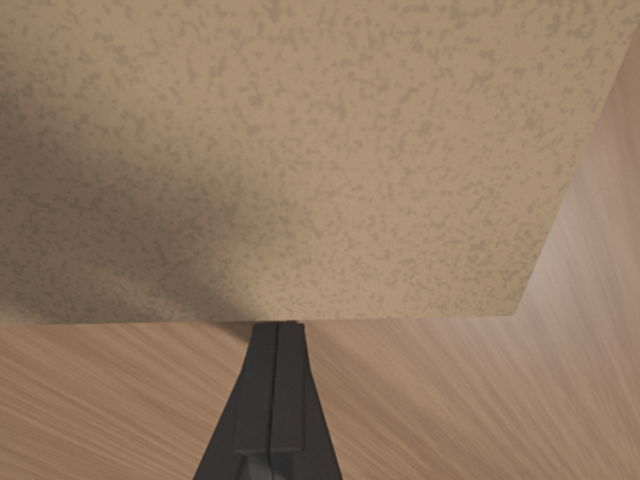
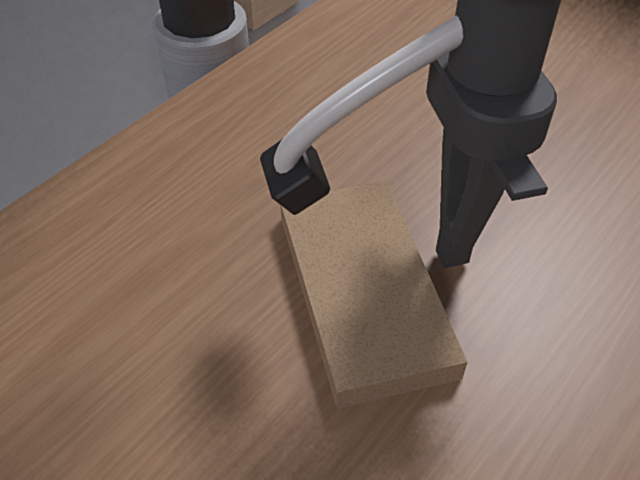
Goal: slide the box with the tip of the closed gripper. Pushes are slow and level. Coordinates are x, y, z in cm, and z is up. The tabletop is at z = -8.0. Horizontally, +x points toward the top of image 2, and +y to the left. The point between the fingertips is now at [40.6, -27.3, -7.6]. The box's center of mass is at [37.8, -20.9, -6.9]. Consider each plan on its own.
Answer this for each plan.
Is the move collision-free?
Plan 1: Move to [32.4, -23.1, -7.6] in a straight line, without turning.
No.
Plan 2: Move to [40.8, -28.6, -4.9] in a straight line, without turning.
Yes.
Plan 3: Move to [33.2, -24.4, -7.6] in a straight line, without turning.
No.
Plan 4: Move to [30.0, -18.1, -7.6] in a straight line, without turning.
No.
